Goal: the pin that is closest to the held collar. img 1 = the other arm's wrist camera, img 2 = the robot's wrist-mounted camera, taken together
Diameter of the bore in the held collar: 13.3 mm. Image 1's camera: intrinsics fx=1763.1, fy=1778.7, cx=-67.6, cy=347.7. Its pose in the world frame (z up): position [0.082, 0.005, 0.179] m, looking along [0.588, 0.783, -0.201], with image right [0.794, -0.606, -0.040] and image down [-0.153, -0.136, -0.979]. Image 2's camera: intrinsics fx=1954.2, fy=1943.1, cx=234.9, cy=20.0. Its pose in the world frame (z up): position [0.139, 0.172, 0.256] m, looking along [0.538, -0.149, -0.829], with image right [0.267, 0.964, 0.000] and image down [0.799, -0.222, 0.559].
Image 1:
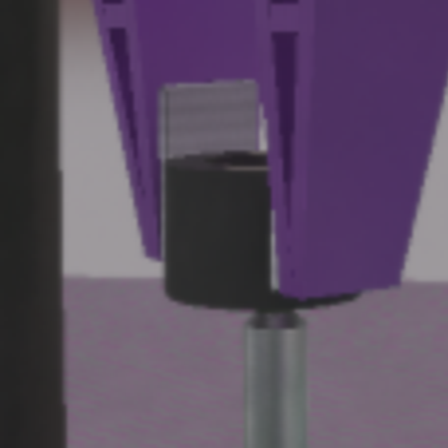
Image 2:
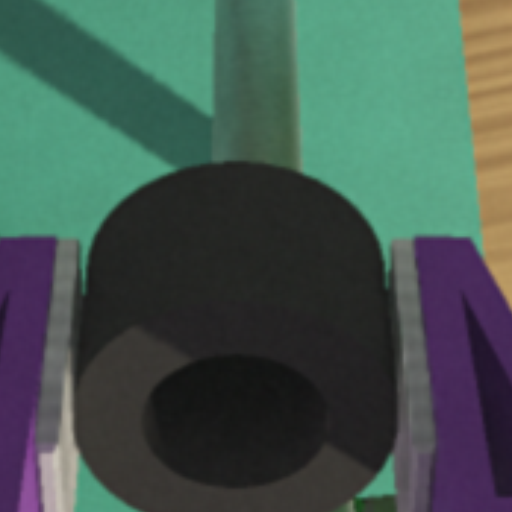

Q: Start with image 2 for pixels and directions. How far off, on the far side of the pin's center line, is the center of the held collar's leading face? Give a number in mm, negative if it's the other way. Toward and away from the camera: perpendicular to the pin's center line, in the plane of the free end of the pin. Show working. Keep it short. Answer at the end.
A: Image 2: leading end at (235, 276), pin at (259, 281)
Image 1: leading end at (263, 293), pin at (275, 310)
Let g be the gap along the axis, d the offset away from image 2's camera, and s the offset to the right in image 2
s ≈ -1.8 mm
In image 2 it looks -0.4 mm out along the axis: 0.66 g + 0.75 d + 0.01 s = -0.4
In image 1 it looks 2.0 mm out along the axis: 0.98 g + 0.1 d + 0.15 s = 2.0
Solving: g = 2.6 mm, d = -2.8 mm
Answer: -2.8
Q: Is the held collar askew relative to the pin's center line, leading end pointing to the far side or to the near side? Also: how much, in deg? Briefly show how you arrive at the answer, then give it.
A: If it were straight, the held collar would be seen about 41° from end-on
It's seen about 41° from end-on
Its rear end leans 41 - 41 = 0°
Answer: 0°
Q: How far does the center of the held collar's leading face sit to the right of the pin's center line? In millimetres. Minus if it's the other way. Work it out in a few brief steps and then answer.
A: Leading end at (235, 276), pin at (259, 281)
Gap along the axis ≈ 2.6 mm
Pushed straight on, it lands at (235, 253)
Its miss has a component of 23.4 px left
Scale that way ≈ 12.69 px/mm
Offset = 23.4 / 12.69 = 1.8 mm
Answer: -1.8
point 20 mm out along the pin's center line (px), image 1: (275, 142)
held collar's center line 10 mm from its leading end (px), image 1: (262, 208)
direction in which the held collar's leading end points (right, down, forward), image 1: [0.04, 0.98, 0.20]
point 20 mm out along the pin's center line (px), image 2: (261, 469)
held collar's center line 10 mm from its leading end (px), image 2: (235, 367)
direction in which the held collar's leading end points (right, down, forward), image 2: [0.00, -0.56, 0.83]
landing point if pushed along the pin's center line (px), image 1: (263, 315)
